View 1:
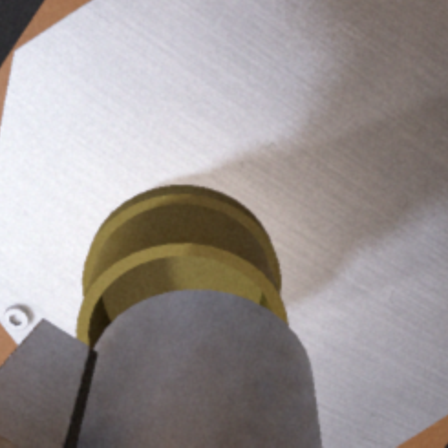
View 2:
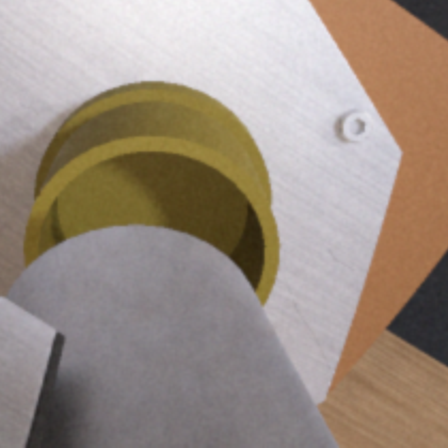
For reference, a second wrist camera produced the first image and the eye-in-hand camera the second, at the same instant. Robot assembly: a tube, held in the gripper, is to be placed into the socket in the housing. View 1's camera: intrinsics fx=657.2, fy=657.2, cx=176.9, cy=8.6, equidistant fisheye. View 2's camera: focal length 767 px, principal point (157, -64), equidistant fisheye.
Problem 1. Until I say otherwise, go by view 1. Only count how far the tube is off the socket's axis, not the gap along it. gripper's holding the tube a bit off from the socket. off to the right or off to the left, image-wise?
to the right

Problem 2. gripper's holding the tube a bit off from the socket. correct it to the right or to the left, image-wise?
to the left

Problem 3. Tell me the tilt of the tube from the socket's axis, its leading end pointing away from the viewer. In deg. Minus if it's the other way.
1.2

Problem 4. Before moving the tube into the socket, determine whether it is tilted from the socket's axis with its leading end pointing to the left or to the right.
Right

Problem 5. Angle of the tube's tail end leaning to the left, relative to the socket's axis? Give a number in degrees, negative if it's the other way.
6.8

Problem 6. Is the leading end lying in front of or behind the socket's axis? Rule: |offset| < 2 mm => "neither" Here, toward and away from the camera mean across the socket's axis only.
In front

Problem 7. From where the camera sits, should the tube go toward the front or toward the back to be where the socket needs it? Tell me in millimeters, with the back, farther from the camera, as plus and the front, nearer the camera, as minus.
+2.8 mm
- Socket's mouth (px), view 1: (182, 340)
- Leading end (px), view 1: (200, 388)
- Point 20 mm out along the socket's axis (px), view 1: (183, 404)
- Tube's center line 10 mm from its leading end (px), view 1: (193, 426)
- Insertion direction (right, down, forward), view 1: [0.00, 0.00, 1.00]
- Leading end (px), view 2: (130, 344)
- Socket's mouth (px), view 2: (151, 257)
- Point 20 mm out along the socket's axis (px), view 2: (150, 324)
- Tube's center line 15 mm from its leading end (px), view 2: (143, 416)
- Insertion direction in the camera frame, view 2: [0.00, 0.00, 1.00]
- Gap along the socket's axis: 19.8 mm
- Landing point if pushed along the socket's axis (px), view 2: (135, 275)
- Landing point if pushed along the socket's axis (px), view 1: (196, 326)

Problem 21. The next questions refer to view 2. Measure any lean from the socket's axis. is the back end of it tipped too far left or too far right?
right

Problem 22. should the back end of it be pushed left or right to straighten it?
left

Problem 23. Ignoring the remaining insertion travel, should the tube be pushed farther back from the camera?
No.
